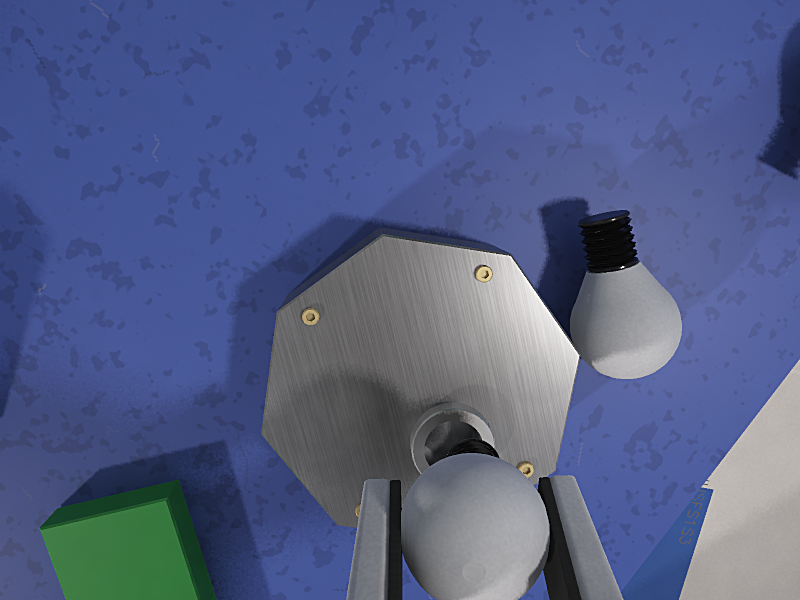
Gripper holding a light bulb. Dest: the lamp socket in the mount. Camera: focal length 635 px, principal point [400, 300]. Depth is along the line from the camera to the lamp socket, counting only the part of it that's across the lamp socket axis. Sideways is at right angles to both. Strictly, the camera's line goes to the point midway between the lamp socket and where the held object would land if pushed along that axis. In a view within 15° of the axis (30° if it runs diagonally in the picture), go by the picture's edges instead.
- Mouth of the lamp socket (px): [453, 449]
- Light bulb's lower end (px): [472, 463]
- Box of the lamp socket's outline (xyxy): [424, 420, 483, 476]
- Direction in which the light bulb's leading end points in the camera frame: [0.11, -0.16, 0.98]
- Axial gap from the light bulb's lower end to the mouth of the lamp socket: 9.6 mm
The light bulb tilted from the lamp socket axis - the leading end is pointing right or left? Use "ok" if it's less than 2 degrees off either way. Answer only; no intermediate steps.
Right
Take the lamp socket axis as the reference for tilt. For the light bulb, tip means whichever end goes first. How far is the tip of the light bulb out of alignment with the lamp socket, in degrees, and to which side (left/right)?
9 degrees, right
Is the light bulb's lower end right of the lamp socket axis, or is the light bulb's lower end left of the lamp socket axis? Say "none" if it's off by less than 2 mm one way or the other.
Right
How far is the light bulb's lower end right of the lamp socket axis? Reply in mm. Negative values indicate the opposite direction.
3.2
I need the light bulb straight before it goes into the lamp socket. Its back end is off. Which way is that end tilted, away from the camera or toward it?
Toward the camera.
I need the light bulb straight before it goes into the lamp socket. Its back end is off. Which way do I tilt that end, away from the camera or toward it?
Away from the camera.
